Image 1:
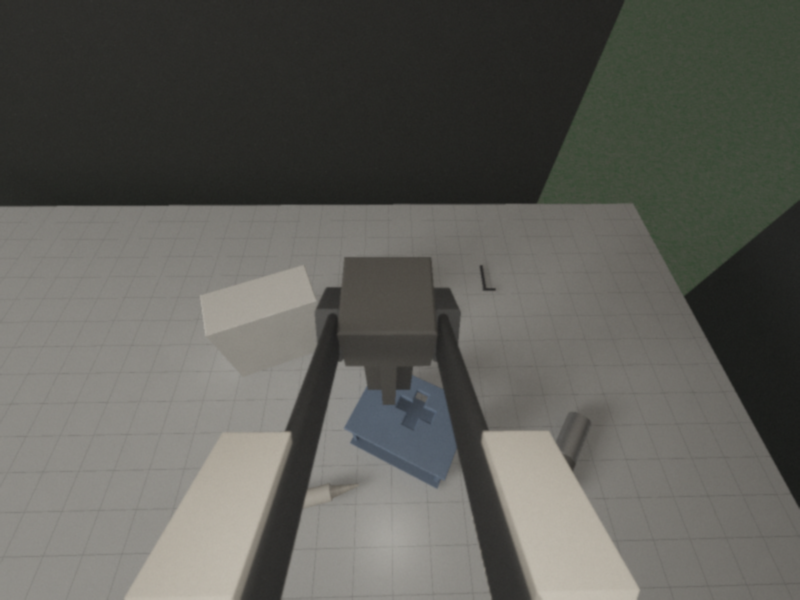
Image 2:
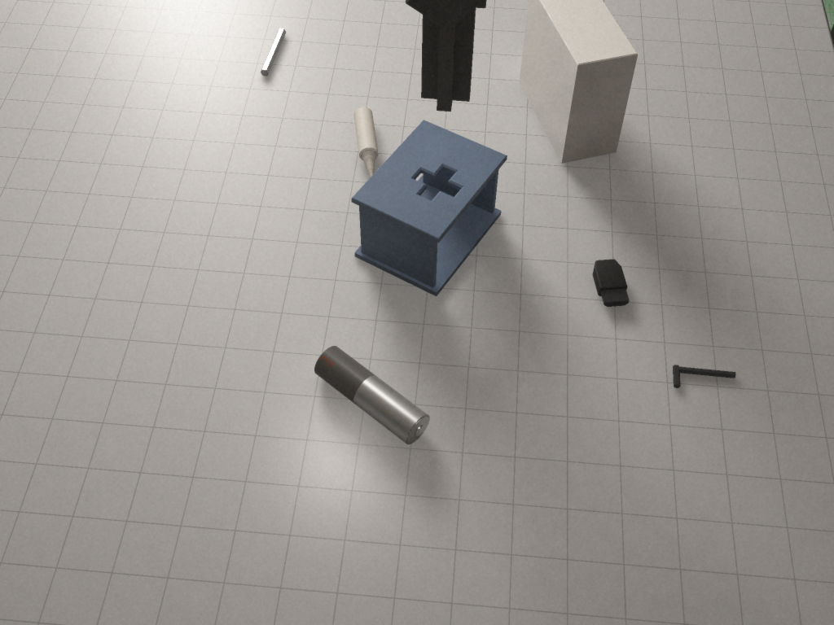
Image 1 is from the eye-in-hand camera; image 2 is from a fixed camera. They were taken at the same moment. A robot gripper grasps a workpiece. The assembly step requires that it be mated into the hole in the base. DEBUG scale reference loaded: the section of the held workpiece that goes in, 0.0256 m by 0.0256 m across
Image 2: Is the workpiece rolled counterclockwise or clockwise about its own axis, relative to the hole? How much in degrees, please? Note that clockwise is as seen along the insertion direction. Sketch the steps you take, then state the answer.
Across its lower end, its midline runs from [423, 94] to [468, 97]
Matched to the hole, that would run from [426, 87] to [465, 104]
So it's rolled about 26° counterclockwise
Answer: 26 degrees counterclockwise

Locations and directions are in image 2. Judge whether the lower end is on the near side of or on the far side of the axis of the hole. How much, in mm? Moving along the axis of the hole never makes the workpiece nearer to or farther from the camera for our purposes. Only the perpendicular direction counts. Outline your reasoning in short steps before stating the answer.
Image 2: lower end at [445, 96], hole at [437, 182]
Image 1: lower end at [389, 384], hole at [416, 409]
Let g be the gap along the axis, d the offset away from image 2's camera, and s the offset to the right in image 2
s ≈ 2.8 mm
In image 2 it looks 45.4 mm out along the axis: 0.71 g + 0.71 d = 45.4
In image 1 it looks -18.8 mm across the axis (right is positive): -0.96 d - 0.28 s = -18.8
Solving: g = 45.2 mm, d = 18.8 mm
Answer: 18.8 mm to the far side

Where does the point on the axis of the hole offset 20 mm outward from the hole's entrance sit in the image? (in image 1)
[417, 400]

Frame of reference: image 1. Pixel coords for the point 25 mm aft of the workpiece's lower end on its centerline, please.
[388, 368]

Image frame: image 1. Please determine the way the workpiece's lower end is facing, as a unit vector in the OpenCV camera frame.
[-0.01, 0.55, 0.83]

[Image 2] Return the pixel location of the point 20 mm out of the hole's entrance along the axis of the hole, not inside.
[438, 155]

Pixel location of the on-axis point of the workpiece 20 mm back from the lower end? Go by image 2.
[447, 65]

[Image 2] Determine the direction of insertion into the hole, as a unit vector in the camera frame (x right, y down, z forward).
[-0.01, 0.61, 0.79]

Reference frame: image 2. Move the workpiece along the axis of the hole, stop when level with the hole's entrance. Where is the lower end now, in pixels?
[443, 158]

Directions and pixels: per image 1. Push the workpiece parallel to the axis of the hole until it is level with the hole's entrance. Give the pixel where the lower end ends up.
[389, 407]
